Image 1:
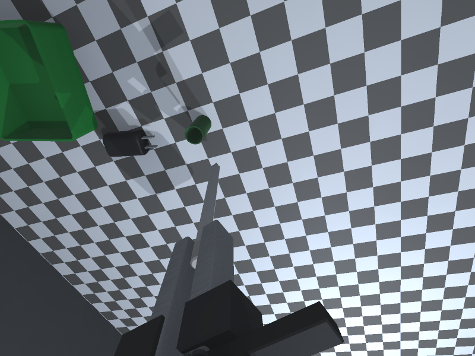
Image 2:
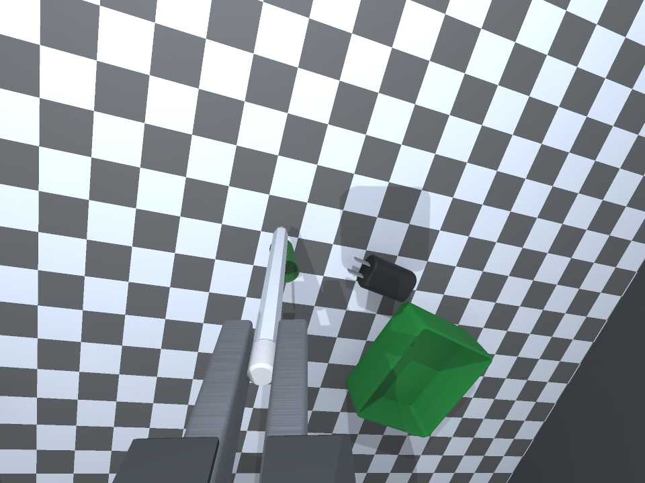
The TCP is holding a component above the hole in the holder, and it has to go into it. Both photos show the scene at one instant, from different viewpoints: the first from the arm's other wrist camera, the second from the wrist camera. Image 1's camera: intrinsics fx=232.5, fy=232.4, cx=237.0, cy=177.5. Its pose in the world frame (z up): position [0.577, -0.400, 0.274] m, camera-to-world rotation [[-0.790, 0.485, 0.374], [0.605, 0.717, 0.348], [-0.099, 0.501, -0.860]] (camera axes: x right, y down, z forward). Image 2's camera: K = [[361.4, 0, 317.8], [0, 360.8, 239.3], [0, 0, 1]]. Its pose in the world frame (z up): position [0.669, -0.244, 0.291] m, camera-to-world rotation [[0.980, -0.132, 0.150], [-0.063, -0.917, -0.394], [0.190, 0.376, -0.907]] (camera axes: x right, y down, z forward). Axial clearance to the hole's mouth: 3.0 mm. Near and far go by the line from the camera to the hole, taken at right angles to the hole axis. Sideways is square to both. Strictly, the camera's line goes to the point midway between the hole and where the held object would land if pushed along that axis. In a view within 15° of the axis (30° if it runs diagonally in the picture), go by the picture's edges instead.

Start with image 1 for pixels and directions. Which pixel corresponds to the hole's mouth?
(194, 135)
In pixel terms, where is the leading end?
(216, 163)
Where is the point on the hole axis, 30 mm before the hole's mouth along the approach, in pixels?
(185, 146)
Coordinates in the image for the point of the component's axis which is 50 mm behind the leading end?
(213, 183)
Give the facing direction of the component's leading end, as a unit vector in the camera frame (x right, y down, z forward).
[-0.02, -0.43, 0.90]
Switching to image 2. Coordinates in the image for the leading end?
(281, 226)
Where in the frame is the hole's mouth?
(286, 271)
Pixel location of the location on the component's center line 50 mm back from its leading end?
(277, 256)
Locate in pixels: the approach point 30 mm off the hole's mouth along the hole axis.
(291, 290)
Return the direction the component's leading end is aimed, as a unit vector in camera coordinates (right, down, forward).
[-0.04, -0.39, 0.92]
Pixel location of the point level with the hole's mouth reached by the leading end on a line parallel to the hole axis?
(281, 225)
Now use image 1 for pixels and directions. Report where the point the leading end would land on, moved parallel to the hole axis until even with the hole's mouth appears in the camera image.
(216, 161)
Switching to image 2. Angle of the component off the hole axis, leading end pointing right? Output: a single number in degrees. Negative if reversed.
+8
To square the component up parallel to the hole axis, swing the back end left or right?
right
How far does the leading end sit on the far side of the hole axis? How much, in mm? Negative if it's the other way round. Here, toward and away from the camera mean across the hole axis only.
-38
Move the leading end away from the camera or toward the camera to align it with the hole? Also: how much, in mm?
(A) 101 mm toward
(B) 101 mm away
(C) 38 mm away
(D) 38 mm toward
C
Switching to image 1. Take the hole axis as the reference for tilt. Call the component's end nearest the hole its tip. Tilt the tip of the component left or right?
Right
